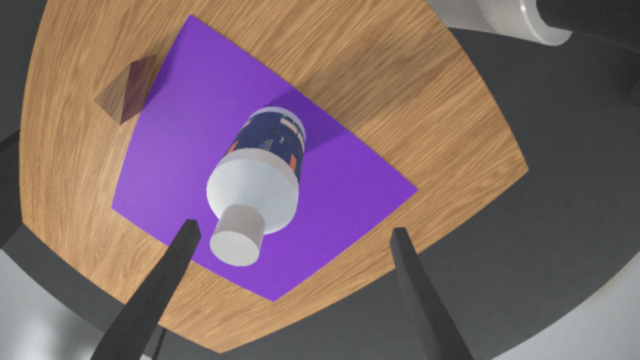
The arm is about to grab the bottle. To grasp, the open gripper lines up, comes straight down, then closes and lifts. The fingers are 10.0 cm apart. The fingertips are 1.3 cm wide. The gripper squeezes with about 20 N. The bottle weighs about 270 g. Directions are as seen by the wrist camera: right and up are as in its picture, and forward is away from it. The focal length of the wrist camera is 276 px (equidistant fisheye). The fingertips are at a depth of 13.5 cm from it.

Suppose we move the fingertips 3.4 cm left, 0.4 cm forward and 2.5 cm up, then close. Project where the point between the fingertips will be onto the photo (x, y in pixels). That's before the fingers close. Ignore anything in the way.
[229, 184]

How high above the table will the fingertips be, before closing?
13.6 cm

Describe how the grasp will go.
The fingers miss it, and close on air.
